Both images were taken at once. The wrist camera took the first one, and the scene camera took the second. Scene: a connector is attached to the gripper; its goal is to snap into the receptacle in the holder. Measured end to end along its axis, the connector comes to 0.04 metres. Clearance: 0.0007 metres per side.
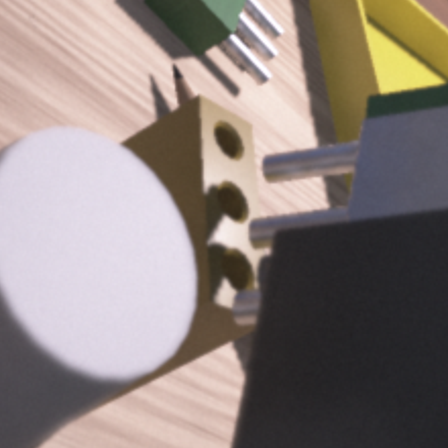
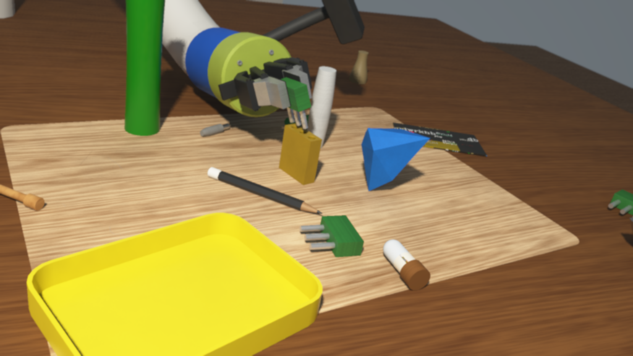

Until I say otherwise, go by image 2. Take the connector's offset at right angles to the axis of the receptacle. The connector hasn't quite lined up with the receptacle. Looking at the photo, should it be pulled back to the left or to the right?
It should be pulled back to the right.
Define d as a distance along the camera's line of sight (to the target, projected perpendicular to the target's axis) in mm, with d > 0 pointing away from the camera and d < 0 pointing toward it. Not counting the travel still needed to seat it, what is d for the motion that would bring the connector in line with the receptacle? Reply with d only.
-6.0
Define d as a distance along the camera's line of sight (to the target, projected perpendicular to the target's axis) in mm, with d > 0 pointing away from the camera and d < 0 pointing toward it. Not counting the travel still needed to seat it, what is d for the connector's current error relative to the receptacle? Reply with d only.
6.0
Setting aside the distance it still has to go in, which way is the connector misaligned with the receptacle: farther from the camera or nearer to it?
Farther
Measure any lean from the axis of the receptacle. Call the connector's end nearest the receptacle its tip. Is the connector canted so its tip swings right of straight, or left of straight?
Right
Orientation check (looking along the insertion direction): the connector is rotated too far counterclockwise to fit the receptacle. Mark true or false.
False
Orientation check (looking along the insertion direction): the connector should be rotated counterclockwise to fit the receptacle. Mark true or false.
True
